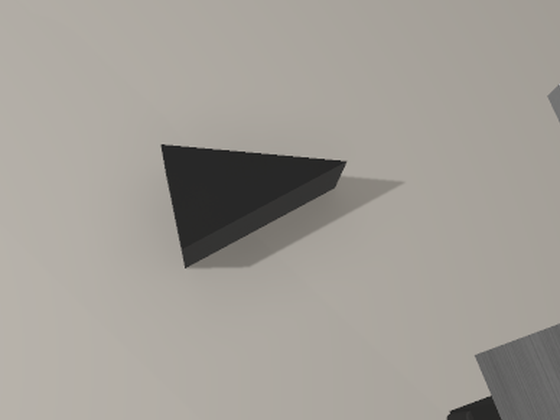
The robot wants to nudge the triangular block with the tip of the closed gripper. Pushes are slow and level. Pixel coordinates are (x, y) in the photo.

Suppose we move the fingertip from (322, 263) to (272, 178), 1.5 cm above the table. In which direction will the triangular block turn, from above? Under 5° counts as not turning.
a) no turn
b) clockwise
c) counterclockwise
c
